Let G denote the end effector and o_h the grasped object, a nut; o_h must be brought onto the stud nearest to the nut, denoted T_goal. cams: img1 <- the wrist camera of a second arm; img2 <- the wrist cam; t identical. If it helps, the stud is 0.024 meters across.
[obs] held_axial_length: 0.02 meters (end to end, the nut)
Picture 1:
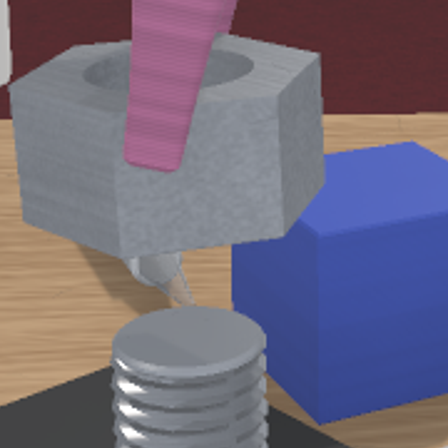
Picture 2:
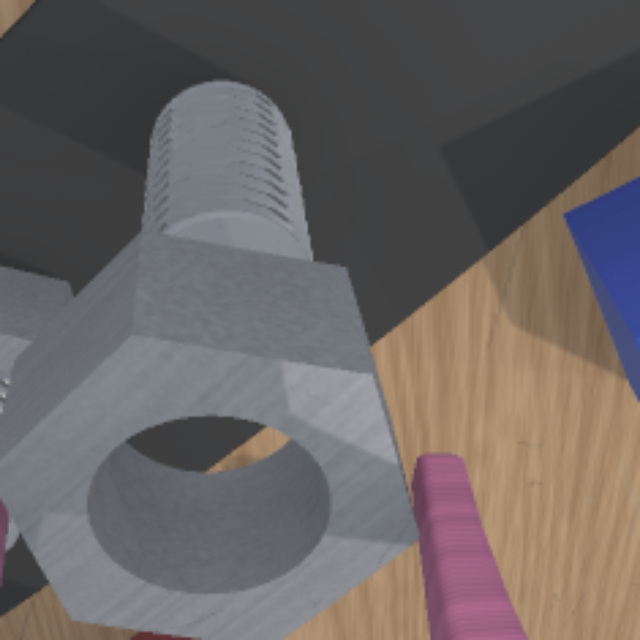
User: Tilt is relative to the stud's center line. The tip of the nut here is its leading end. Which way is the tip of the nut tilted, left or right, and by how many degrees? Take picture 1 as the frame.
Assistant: Right, 2 degrees
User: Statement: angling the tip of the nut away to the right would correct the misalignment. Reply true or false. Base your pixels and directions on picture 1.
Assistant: false
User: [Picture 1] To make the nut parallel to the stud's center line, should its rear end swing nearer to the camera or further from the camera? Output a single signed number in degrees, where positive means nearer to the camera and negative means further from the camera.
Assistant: 1
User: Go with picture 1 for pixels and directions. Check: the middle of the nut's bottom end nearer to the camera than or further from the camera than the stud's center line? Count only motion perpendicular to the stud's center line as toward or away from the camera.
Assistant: Nearer
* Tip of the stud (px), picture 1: (188,335)
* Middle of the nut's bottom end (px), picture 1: (178,203)
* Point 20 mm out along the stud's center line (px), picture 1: (184,212)
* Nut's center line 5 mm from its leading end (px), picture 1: (176,171)
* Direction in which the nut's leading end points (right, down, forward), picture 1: [0.02, 0.95, 0.31]
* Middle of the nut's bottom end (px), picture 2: (207,392)
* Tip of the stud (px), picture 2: (226,289)
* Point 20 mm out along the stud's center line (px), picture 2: (230,382)
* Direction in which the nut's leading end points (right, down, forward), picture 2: [-0.01, -0.41, 0.91]
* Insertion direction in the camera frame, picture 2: [-0.01, -0.44, 0.90]
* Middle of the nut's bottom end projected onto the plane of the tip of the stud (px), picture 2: (206,286)
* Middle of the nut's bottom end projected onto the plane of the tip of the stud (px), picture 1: (183,342)
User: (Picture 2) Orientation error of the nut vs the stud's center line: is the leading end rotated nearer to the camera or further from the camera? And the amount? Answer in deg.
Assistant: Further, 2°
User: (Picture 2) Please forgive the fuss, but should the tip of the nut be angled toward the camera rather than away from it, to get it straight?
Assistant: Yes
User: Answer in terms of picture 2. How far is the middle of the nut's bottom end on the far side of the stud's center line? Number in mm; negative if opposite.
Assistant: 0
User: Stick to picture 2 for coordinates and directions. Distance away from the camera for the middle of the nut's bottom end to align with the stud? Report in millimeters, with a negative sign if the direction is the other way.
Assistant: 0
